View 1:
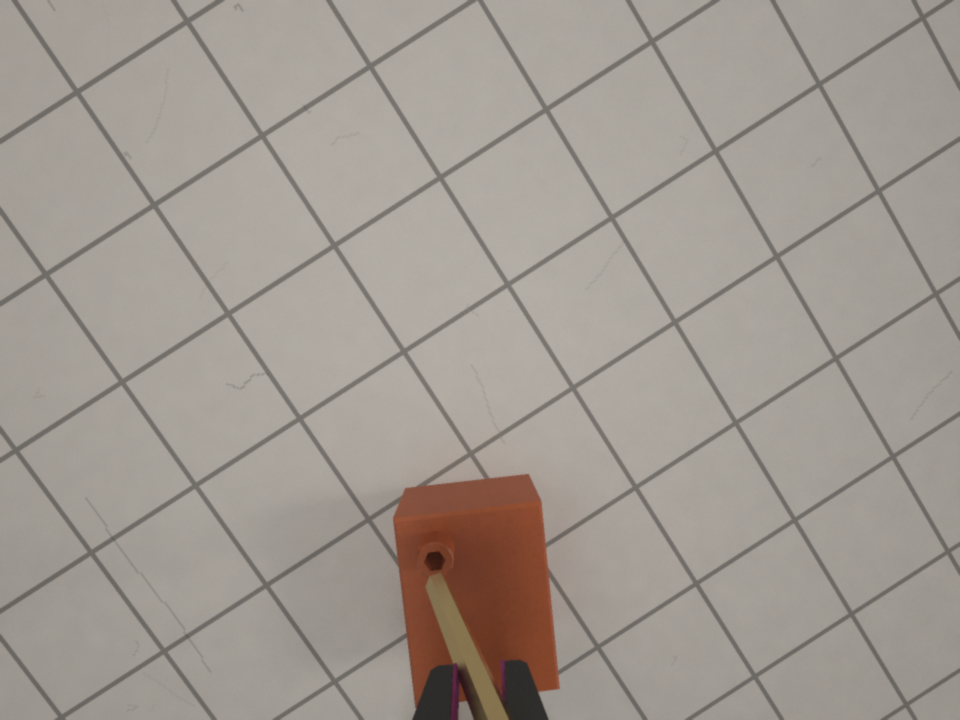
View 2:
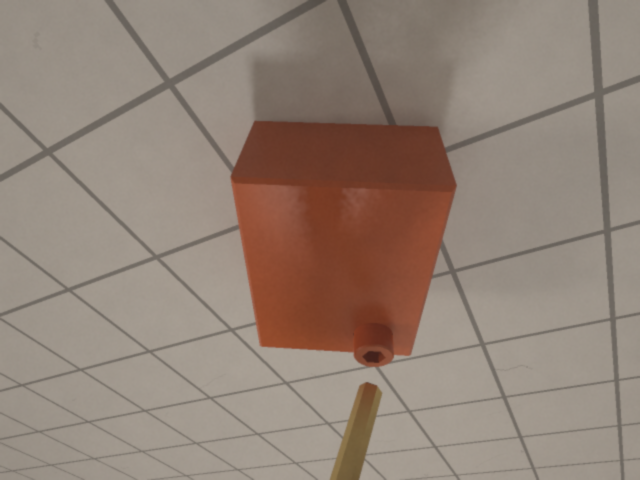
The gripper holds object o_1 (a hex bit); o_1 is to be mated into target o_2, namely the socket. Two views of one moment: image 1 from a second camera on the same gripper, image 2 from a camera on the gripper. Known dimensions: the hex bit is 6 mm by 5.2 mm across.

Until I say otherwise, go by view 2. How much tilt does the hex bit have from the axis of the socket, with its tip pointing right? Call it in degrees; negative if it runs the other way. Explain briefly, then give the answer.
Tip at [371, 387]
20 mm back along its center line: [347, 469]
If it were straight, that would be at [373, 475]
The difference has a component of 26.3 px left
At about 4.62 px/mm, that's 26.3 / 4.62 = 5.7 mm
Its tail end leans asin(5.7 / 20) = 17° that way, so its tip points right
Final answer: 17
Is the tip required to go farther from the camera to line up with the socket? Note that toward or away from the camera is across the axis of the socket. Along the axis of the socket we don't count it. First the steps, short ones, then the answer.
View 2: tip at [371, 387], socket at [373, 357]
View 1: tip at [436, 583], socket at [434, 561]
Let g be the gap along the axis, d the offset away from view 2's camera, and s the offset to the right in view 2
s ≈ -0.9 mm
In view 2 it looks 7.4 mm out along the axis: 0.85 g + 0.53 d = 7.4
In view 1 it looks 5.2 mm out along the axis: 0.49 g - 0.82 d + 0.3 s = 5.2
Solving: g = 9.4 mm, d = -1.1 mm
Final answer: Yes
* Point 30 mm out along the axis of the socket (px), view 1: [424, 635]
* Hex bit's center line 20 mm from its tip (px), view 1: [455, 628]
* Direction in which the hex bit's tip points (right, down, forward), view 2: [0.35, -0.64, 0.68]
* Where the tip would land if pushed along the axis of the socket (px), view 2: [370, 354]
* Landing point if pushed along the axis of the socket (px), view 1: [438, 563]
